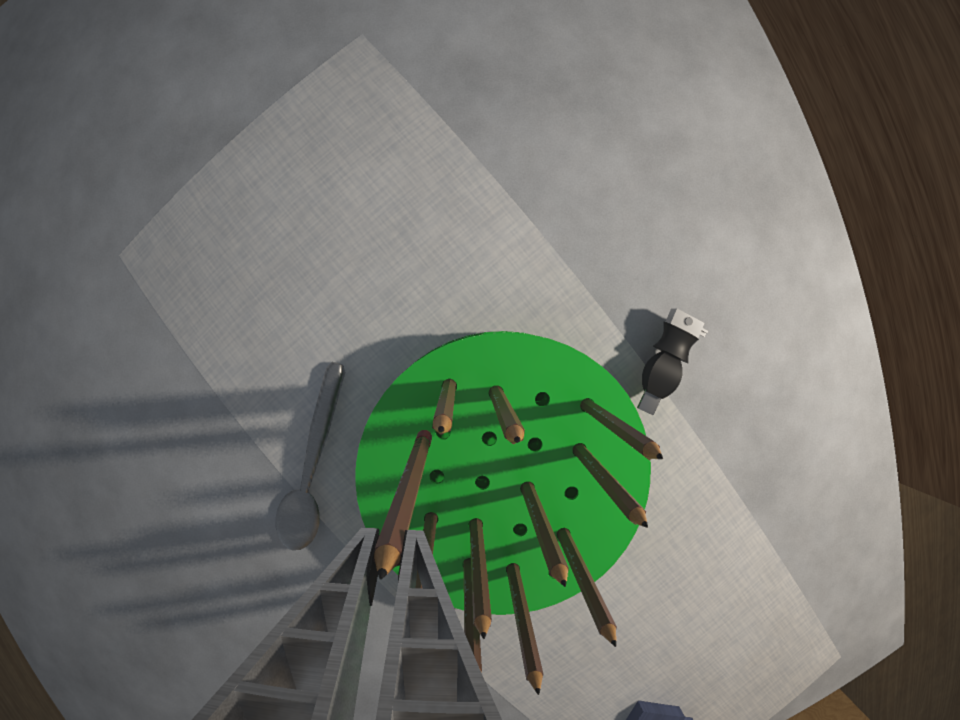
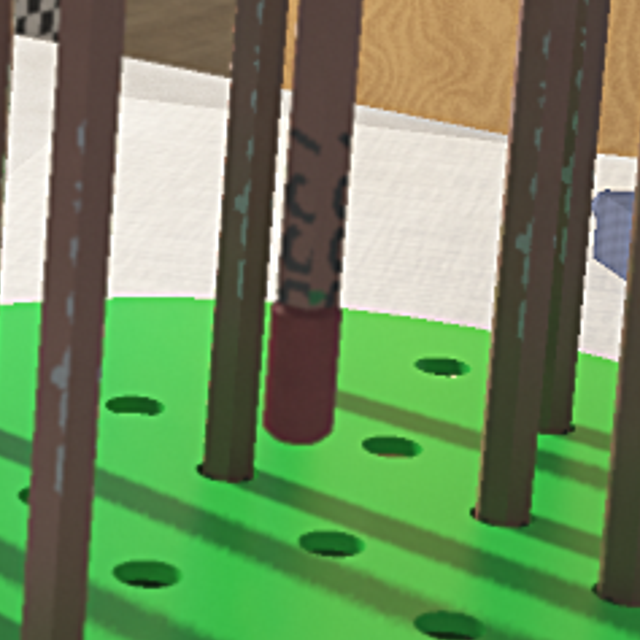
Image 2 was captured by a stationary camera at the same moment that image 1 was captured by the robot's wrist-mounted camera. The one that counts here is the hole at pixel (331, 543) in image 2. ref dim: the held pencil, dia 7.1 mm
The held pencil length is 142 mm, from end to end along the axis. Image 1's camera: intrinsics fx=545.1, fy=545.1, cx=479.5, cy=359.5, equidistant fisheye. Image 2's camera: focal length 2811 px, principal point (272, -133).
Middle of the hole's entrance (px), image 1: (482, 482)
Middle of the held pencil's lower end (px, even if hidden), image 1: (424, 436)
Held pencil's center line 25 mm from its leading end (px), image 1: (420, 449)
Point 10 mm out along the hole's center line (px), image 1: (483, 488)
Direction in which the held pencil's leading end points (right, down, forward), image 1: [-0.03, -0.08, 1.00]
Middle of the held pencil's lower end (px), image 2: (296, 436)
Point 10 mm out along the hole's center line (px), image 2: (338, 460)
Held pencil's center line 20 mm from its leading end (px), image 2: (312, 240)
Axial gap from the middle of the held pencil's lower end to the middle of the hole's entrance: 0.0274 m
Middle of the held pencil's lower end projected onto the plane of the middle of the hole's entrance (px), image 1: (428, 425)
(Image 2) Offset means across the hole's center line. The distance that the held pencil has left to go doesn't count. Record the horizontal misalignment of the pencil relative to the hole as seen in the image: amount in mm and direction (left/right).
4.6 mm left
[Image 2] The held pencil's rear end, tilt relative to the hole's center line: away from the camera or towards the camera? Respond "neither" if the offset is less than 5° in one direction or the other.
neither
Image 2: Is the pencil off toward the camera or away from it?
toward
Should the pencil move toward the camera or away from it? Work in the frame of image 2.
away
